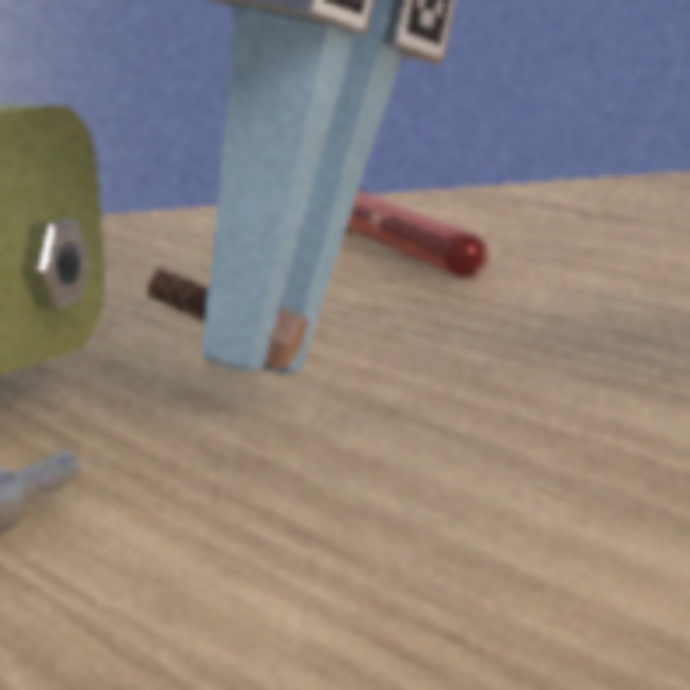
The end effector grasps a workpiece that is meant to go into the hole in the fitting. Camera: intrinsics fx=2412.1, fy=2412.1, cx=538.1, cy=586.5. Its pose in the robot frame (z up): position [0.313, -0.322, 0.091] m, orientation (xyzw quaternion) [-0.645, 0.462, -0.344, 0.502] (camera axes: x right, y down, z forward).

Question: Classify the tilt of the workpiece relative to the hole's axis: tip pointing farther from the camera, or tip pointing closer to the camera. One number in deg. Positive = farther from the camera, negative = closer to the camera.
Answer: -10

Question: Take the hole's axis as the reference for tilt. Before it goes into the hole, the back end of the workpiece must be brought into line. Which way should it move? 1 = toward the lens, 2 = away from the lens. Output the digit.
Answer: 1

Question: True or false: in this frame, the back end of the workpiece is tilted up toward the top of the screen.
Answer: False

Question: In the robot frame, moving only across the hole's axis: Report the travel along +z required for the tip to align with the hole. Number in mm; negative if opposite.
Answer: 2.6

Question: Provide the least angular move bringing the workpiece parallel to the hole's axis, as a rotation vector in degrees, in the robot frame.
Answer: [-22, 0, -6]

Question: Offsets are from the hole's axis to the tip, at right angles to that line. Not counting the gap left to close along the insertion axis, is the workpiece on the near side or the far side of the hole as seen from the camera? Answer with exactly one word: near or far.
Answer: far

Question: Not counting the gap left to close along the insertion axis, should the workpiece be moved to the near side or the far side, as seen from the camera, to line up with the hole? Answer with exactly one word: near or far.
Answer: near

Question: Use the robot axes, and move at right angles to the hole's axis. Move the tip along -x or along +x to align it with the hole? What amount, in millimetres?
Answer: 2.9 mm -x

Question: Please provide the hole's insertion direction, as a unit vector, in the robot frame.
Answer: [0.00, 1.00, 0.00]
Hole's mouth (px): [68, 264]
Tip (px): [153, 281]
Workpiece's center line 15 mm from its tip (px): [249, 323]
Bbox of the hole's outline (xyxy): [56, 241, 79, 286]
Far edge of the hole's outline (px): [79, 264]
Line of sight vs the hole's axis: 59 degrees
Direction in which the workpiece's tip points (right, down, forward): [-0.91, -0.40, 0.11]
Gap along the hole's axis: 11.8 mm
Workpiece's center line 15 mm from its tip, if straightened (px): [250, 284]
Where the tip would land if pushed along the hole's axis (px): [79, 279]
